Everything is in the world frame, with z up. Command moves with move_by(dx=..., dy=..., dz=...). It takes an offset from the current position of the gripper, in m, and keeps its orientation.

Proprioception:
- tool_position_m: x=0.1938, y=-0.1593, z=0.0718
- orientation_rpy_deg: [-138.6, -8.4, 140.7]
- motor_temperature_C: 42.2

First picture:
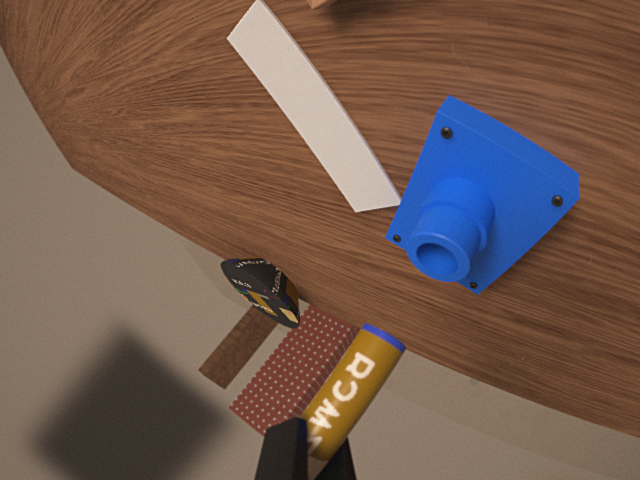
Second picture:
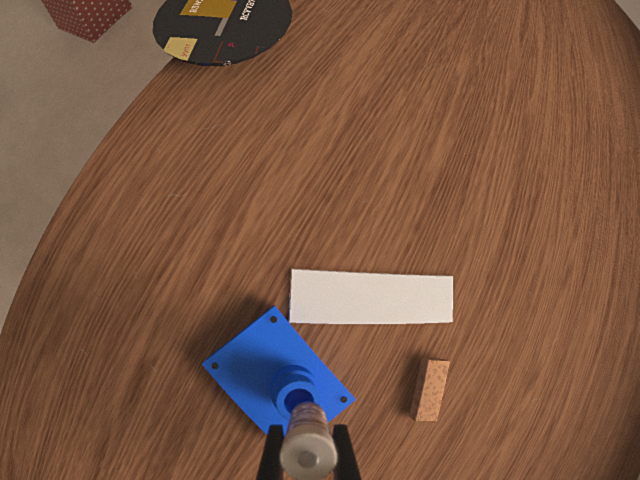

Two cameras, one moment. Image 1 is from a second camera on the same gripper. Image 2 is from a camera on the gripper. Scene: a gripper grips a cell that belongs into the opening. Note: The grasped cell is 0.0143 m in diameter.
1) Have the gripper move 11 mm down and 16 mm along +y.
move_by(dx=0.0000, dy=0.0160, dz=-0.0110)
